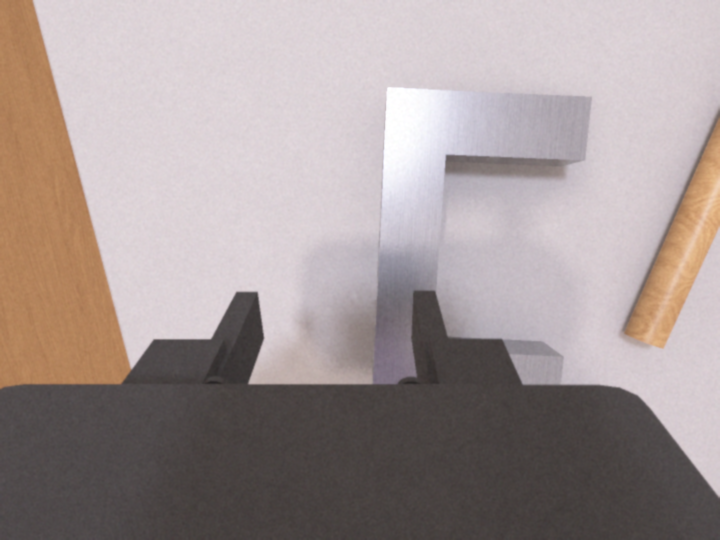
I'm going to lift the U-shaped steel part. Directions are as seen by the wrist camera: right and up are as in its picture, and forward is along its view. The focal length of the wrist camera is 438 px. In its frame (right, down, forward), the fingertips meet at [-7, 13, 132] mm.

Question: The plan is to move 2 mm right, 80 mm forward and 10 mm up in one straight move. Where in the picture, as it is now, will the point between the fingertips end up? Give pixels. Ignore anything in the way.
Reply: [349, 275]

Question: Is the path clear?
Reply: No

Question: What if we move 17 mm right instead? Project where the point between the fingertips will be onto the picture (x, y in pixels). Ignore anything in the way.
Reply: [392, 312]

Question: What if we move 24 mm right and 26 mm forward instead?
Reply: [407, 305]

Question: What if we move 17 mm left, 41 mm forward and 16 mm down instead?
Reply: [300, 343]

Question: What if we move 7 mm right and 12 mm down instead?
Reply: [359, 352]

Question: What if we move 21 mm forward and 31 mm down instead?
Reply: [340, 396]

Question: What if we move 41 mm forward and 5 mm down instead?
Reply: [342, 316]

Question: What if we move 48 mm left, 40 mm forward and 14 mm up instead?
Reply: [219, 265]
